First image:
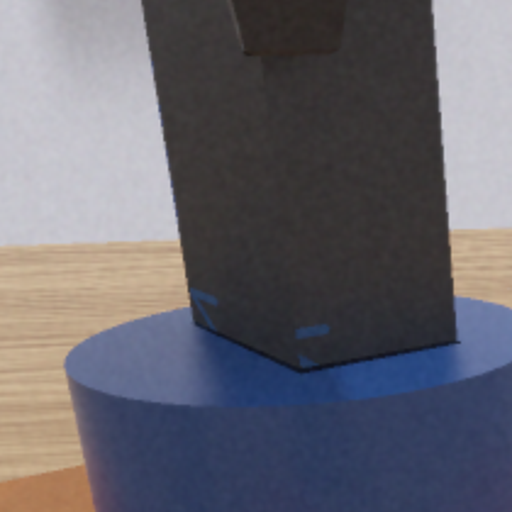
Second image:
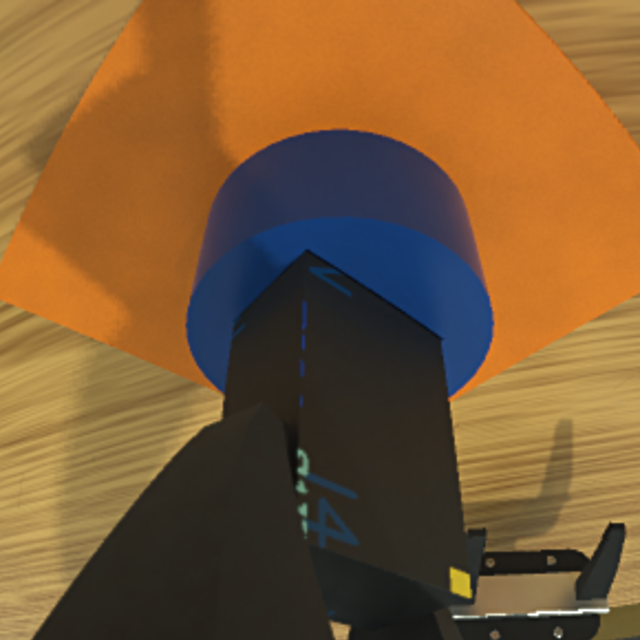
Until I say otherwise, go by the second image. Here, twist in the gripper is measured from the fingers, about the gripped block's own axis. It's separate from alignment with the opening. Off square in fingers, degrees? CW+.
-19°
